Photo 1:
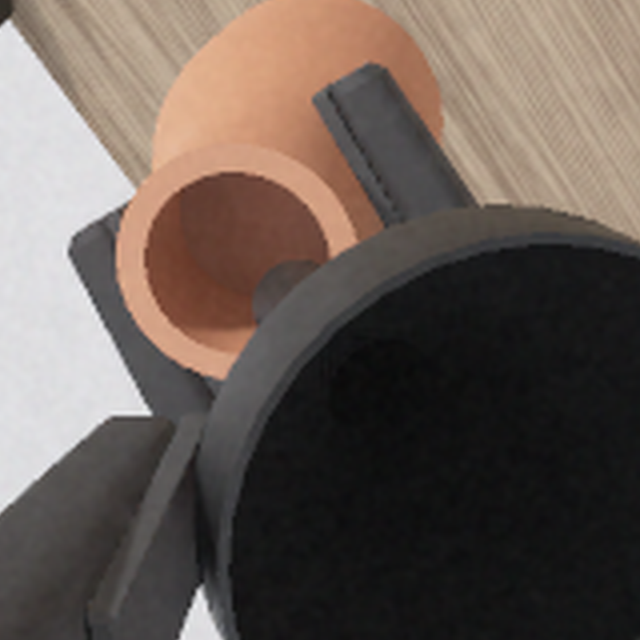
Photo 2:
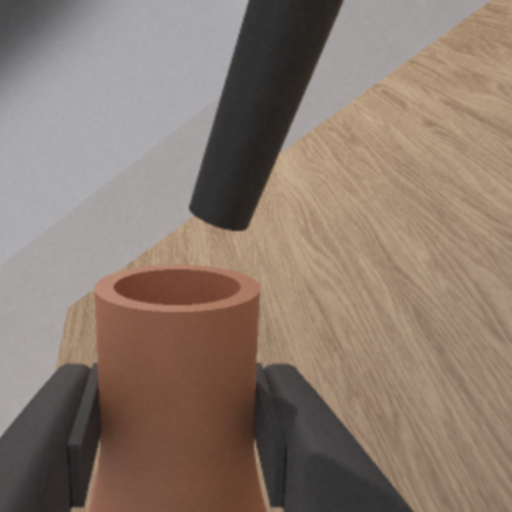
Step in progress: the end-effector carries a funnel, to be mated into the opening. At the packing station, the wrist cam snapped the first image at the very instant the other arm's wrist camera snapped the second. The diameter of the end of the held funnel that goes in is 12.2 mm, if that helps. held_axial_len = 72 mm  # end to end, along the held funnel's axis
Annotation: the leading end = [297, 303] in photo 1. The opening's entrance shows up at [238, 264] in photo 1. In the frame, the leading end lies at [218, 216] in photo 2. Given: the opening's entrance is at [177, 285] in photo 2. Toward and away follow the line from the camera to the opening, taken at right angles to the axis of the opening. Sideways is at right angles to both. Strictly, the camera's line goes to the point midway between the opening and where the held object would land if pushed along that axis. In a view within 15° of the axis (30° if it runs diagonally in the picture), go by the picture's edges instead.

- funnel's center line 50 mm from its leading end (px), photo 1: [438, 448]
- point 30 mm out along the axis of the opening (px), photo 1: [196, 340]
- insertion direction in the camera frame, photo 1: [-0.01, -0.36, 0.93]
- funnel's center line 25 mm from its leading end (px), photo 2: [278, 47]
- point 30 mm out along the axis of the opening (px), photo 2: [177, 91]
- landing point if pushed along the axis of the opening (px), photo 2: [216, 294]
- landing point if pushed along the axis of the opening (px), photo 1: [308, 274]
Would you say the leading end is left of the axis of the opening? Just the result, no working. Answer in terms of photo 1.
no
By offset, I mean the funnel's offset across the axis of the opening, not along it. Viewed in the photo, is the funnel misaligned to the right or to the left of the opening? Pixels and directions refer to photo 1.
Right
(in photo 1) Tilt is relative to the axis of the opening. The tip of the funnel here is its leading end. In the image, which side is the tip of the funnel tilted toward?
Left
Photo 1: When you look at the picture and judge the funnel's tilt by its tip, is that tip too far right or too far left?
The tip is too far left.
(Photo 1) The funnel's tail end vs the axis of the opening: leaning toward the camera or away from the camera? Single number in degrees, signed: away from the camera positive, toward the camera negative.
-10
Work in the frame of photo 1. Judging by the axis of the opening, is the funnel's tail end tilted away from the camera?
no
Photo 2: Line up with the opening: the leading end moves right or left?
left
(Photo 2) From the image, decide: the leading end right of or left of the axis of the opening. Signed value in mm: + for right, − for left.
6.5
